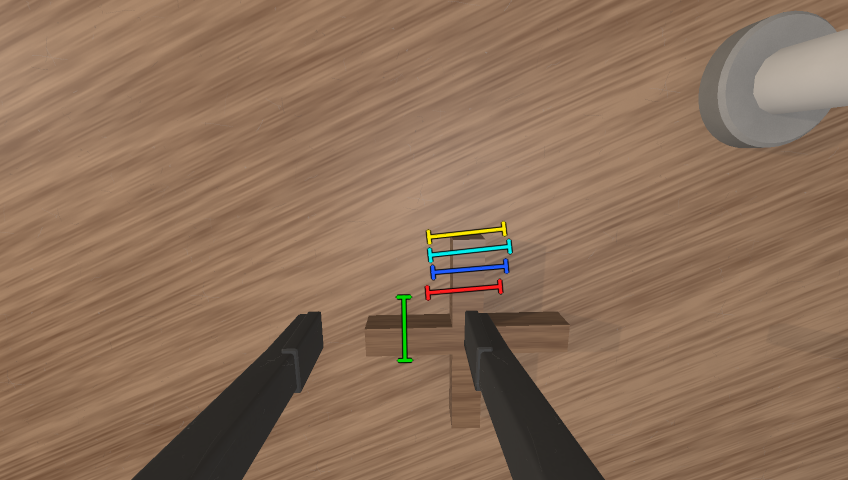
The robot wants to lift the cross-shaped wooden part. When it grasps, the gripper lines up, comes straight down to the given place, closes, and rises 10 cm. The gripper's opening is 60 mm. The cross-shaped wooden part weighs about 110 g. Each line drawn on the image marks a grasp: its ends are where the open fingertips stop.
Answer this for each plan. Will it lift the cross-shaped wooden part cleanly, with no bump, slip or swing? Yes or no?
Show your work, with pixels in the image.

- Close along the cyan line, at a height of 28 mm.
Open fingertips: (430, 255) and (509, 246)
Way in: clear.
Between the pads: nothing. They close 3 mm short of it.
Answer: No
